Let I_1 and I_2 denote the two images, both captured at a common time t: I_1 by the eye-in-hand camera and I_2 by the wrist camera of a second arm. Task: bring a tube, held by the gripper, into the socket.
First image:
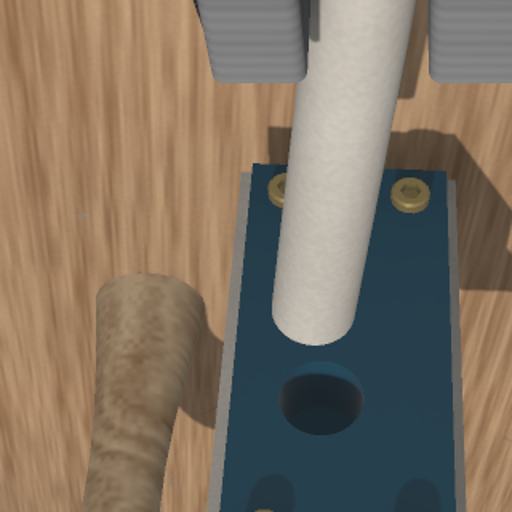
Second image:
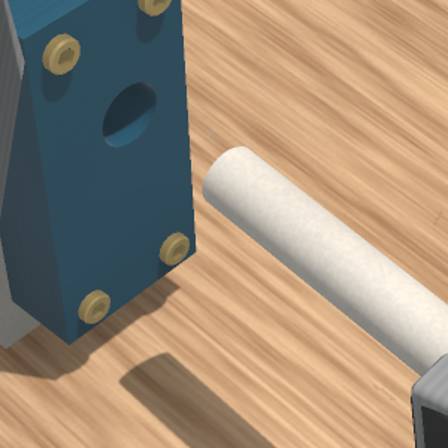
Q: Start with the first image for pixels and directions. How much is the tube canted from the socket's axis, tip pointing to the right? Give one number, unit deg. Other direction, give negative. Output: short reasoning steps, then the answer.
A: Tip at (313, 309)
30 mm back along its center line: (338, 145)
If it were straight, that would be at (316, 145)
The difference has a component of 22.1 px to the right
At about 9.7 px/mm, that's 22.1 / 9.7 = 2.3 mm
Its tail end leans asin(2.3 / 30) = 4° that way, so its tip points to the left
Answer: -4
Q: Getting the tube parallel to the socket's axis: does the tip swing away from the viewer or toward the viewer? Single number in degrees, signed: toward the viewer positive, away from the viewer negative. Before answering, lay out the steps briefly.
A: If it were straight, the tube would be seen about 34° from end-on
It's seen about 34° from end-on
Its tail end leans 34 - 34 = 0°
Answer: 0
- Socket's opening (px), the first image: (321, 397)
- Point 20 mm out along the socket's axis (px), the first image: (324, 311)
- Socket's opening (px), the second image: (129, 114)
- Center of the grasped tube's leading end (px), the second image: (228, 175)
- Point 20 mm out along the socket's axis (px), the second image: (223, 179)
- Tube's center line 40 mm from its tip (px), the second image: (419, 328)
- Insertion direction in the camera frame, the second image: [-0.75, -0.52, 0.39]
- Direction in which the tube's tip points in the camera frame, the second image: [-0.70, -0.57, 0.43]
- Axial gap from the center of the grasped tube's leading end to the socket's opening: 19.7 mm
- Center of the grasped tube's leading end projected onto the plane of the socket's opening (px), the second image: (136, 112)
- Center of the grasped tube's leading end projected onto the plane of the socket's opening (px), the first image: (311, 394)
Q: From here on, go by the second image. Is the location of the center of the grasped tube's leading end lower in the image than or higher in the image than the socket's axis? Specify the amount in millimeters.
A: Higher, 0.8 mm
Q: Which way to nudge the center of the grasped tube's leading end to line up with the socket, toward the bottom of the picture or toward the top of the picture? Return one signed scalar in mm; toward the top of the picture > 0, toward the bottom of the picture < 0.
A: -0.8
